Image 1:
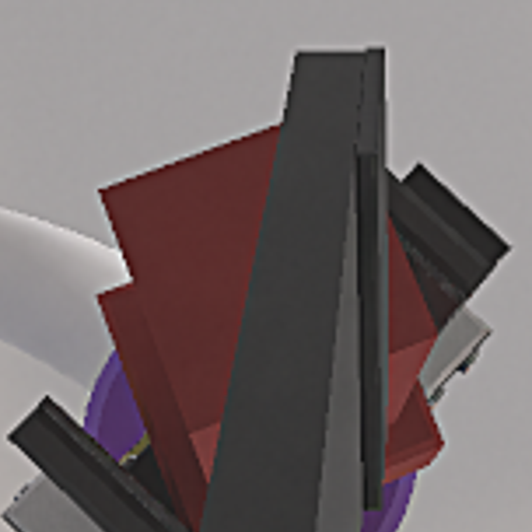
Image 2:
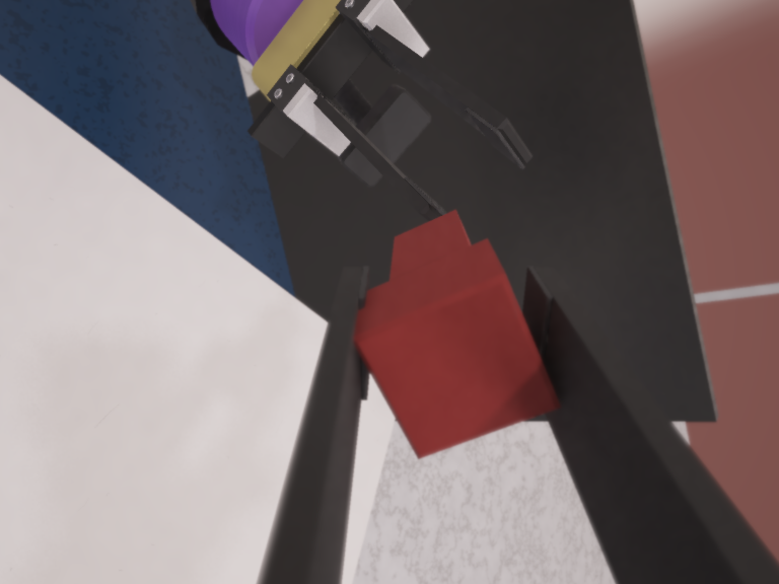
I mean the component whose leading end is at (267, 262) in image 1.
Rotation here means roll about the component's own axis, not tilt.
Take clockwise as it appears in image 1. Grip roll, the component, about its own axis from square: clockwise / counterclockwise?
Clockwise

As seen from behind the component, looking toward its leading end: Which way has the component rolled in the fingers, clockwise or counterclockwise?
Counterclockwise

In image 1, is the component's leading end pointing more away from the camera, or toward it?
Toward
